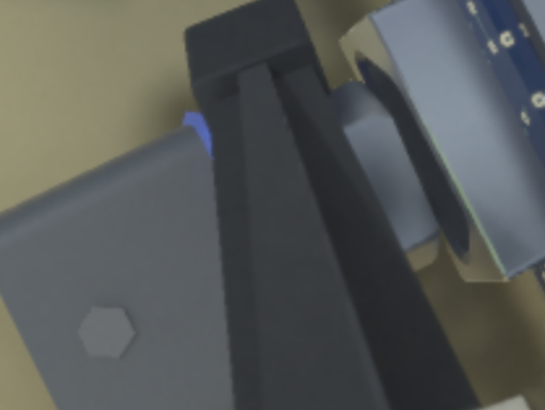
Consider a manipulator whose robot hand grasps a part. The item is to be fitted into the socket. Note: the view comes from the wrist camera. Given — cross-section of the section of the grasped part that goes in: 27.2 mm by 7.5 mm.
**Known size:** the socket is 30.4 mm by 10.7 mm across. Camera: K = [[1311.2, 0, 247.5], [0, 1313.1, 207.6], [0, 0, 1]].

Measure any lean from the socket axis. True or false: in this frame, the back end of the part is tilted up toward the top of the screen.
True
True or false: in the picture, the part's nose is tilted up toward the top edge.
False
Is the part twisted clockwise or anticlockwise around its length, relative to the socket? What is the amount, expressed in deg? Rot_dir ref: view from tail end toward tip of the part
Clockwise, 9.6°
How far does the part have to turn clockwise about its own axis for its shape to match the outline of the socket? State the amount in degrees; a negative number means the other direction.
-9.6
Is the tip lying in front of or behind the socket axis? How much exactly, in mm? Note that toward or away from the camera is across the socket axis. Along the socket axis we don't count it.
Behind, 0.9 mm
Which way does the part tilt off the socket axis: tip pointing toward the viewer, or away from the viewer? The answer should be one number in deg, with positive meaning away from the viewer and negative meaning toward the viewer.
-1.1
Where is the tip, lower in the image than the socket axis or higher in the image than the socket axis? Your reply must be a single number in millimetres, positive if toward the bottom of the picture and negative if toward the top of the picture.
1.0
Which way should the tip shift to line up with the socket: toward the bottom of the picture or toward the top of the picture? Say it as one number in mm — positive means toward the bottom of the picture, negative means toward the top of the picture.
-1.0
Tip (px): [406, 170]
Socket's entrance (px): [418, 155]
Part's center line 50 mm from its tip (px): [61, 341]
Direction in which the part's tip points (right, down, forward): [0.89, -0.44, 0.14]
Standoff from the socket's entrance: 2.1 mm
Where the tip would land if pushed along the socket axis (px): [420, 163]
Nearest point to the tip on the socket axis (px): [404, 162]
